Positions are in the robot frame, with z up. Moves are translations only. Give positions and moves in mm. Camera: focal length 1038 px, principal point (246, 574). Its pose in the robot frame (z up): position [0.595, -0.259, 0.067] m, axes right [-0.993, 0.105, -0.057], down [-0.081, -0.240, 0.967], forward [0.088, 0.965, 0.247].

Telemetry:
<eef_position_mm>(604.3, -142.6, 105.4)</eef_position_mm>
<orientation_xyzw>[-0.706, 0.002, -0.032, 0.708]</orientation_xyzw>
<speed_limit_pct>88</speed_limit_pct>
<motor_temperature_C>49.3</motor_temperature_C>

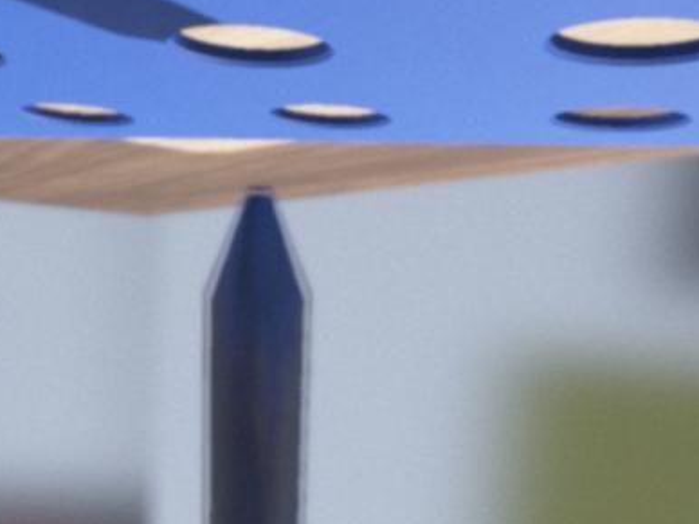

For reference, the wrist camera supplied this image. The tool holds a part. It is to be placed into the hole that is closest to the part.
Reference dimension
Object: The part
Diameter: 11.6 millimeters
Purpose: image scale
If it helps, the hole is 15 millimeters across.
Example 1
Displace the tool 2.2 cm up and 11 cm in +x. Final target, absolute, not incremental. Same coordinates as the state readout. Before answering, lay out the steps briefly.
Now at (604.3, -142.6, 105.4)
Move by (110.0, 0.0, 22.0)
x: 604.3 + 110.0 = 714.3
y: -142.6 + 0.0 = -142.6
z: 105.4 + 22.0 = 127.4
Answer: (714.3, -142.6, 127.4)
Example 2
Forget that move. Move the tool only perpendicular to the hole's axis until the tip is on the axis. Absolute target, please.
(605.2, -149.0, 105.4)
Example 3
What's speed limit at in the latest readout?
88%
